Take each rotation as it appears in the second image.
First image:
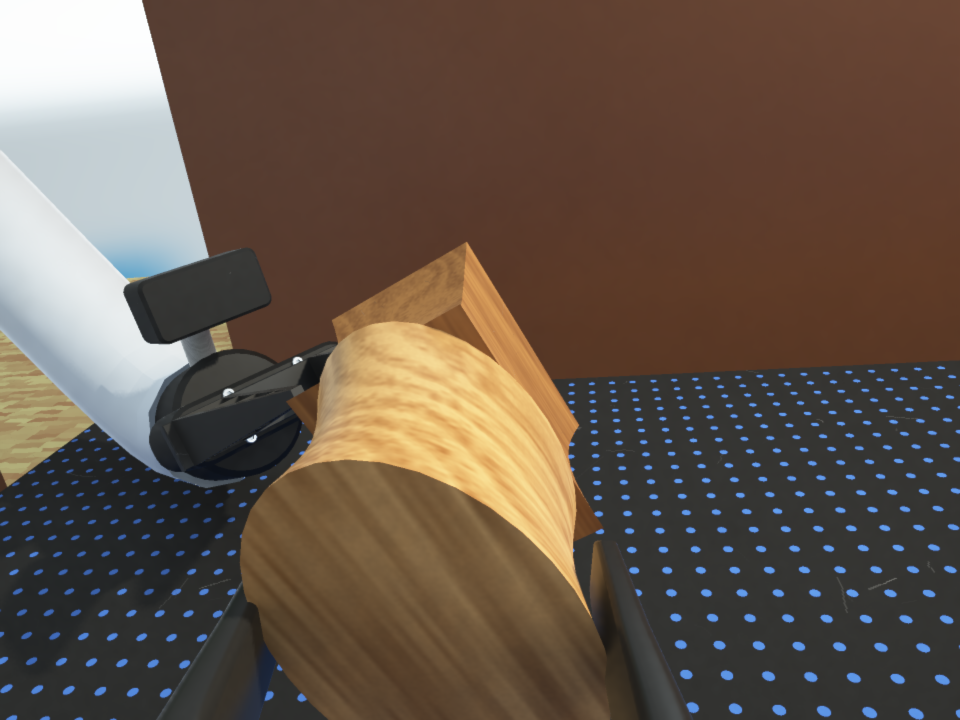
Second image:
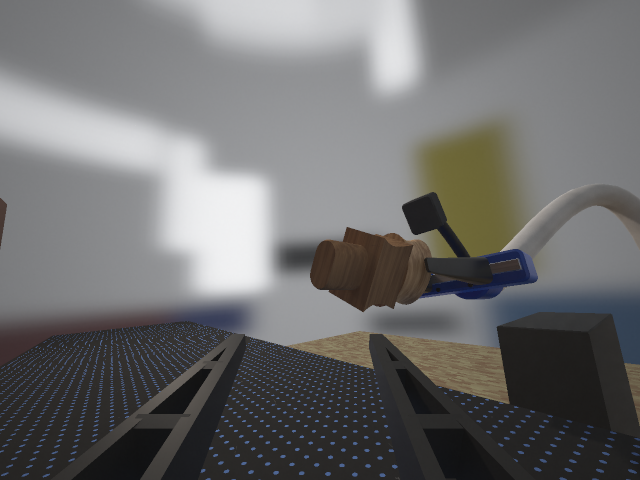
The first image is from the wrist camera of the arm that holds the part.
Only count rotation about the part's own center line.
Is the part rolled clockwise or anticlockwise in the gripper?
Clockwise

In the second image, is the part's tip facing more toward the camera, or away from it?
Toward

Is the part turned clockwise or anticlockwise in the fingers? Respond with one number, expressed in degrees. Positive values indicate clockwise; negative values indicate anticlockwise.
31

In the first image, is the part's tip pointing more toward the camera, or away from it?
Away
